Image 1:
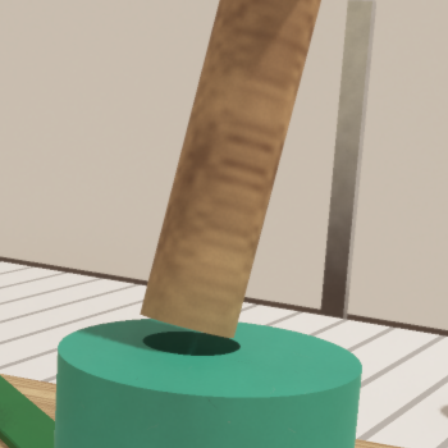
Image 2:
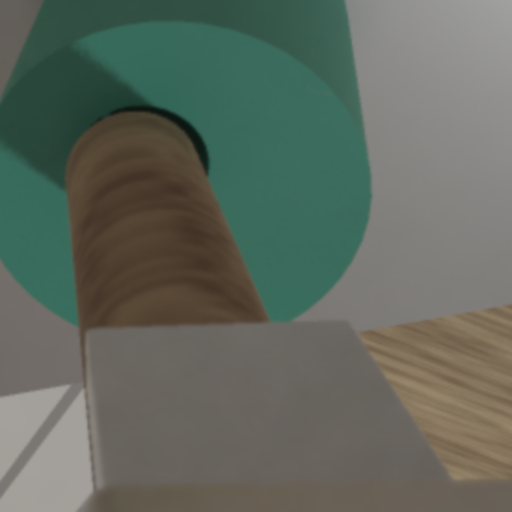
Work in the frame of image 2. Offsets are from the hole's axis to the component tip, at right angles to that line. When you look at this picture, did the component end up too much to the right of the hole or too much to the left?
left
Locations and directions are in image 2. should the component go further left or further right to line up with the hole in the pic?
further right
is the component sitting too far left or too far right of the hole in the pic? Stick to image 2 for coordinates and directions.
too far left
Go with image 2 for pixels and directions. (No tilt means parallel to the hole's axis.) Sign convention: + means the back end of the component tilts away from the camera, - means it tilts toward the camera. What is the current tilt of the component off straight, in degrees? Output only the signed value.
-12
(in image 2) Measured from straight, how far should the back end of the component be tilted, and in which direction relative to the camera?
12°, away from the camera
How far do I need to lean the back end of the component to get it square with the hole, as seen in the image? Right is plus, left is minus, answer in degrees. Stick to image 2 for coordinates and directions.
-9°
